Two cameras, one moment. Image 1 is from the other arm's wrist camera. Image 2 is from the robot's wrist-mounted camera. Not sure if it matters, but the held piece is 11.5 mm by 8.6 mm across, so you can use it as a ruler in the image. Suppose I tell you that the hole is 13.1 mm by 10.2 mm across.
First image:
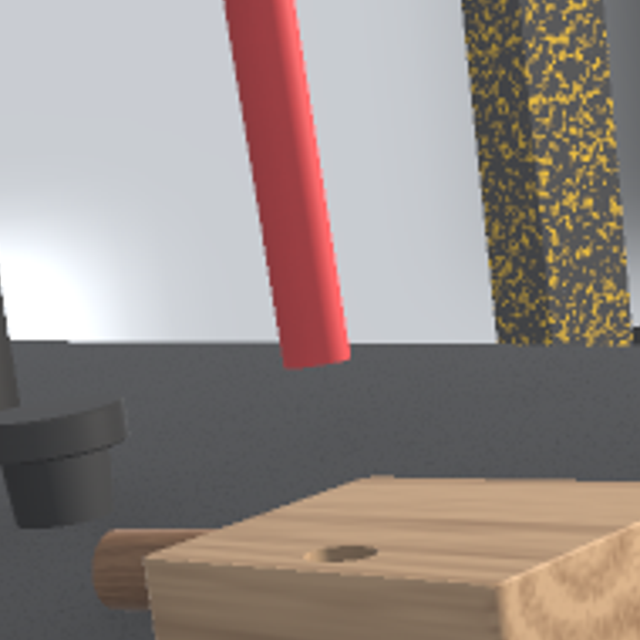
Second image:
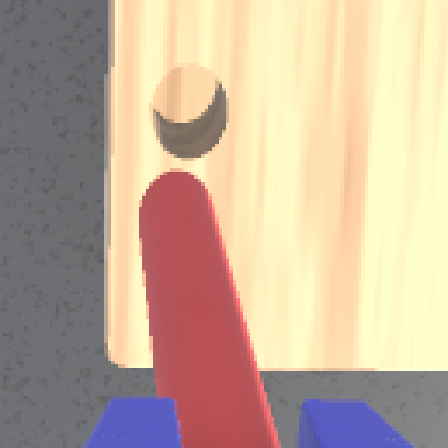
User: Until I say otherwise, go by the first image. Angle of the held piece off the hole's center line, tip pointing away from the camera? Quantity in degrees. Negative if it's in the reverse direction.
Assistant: -2
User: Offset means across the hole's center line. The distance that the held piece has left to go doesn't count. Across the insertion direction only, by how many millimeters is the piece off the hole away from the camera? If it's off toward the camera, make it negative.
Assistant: -4.7 mm
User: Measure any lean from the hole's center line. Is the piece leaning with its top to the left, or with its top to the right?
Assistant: Top to the left
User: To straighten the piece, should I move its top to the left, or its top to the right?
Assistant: Top to the right
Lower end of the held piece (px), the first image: (317, 363)
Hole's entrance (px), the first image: (340, 554)
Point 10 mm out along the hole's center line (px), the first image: (332, 494)
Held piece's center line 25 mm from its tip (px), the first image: (291, 202)
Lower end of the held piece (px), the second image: (176, 219)
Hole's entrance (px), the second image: (189, 111)
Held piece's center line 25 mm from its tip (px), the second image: (191, 299)
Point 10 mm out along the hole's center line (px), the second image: (194, 134)
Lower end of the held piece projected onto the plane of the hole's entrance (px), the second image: (163, 135)
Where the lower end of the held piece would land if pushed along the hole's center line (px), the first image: (342, 560)
